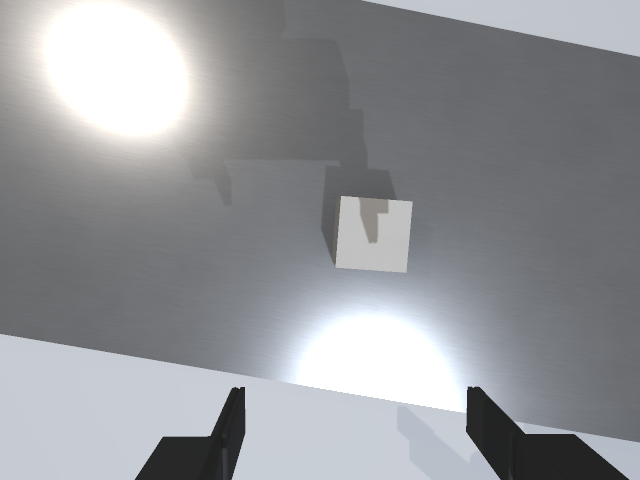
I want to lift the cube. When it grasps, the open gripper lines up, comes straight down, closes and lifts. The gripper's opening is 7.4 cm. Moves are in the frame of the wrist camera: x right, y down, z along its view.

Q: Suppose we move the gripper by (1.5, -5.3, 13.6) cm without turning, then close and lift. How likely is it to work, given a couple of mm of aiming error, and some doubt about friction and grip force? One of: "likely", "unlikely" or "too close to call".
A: likely

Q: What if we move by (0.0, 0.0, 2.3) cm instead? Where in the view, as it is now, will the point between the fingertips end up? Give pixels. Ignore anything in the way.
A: (350, 386)

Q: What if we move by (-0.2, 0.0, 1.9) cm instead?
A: (345, 390)

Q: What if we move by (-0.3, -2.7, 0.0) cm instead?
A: (346, 328)
